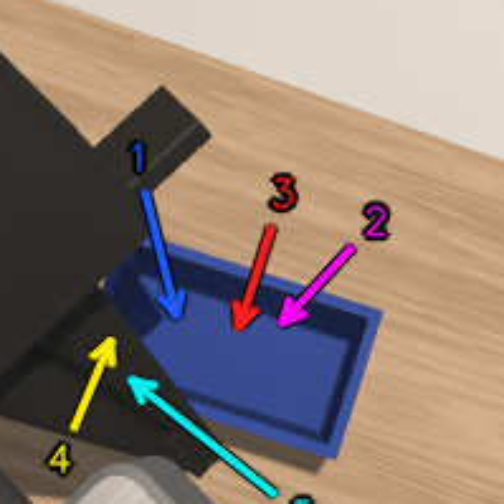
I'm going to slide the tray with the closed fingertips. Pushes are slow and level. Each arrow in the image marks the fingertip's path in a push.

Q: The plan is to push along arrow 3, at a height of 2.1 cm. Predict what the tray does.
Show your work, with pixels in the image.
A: The push goes from (271, 228) to (239, 326).
In the image, it goes mostly down.
The center of mass is at (234, 342).
The push's line passes through the center of mass.
Pushing down, through the center of mass, slides it with almost no turn.
Answer: It slides along with almost no turn.
